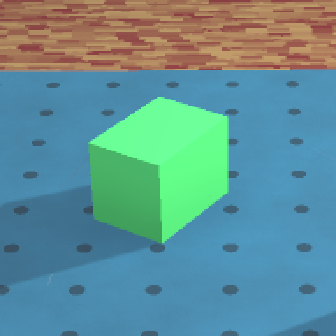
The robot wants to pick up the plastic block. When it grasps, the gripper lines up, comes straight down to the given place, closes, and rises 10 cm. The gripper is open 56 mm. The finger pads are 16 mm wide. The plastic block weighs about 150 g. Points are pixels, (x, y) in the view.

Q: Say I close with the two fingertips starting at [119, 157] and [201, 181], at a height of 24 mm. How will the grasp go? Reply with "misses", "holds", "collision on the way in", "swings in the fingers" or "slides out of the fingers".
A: holds
